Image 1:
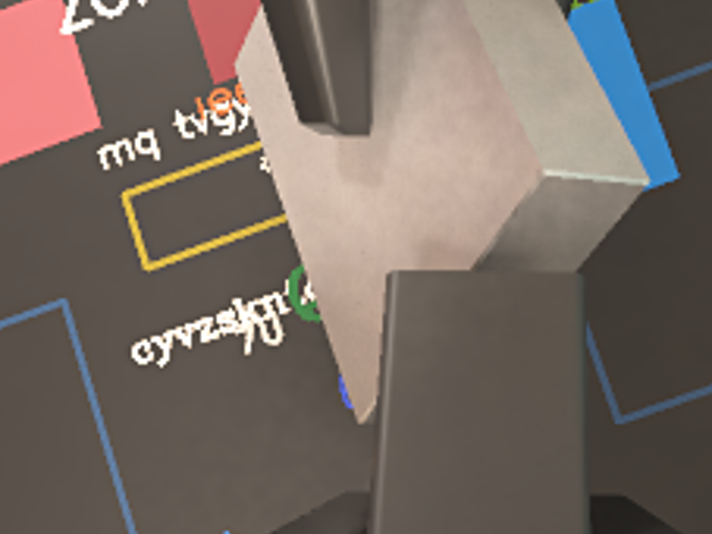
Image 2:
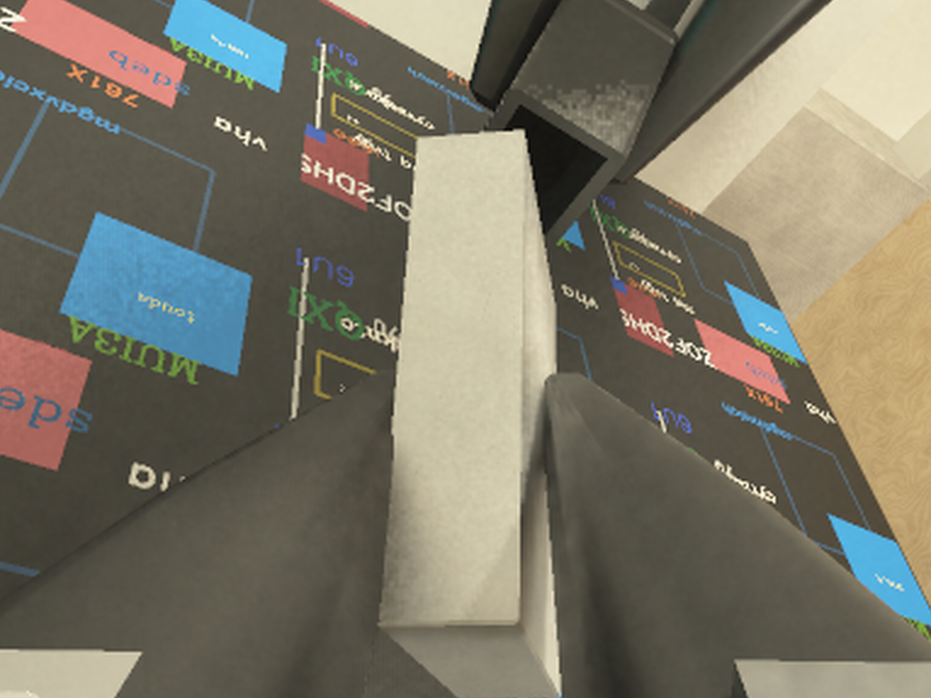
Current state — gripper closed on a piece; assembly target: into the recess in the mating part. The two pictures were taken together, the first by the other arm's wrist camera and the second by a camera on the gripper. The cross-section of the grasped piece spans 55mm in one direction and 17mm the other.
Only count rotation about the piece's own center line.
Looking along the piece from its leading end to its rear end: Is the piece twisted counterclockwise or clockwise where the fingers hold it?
Clockwise

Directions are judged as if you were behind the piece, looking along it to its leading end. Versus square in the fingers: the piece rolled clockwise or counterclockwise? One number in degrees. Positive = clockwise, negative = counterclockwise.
-8

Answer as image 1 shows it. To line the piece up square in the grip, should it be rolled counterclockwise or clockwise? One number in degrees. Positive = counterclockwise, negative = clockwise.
8

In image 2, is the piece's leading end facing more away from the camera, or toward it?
Away

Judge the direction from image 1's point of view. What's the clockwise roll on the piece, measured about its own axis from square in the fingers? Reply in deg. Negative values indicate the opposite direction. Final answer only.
8
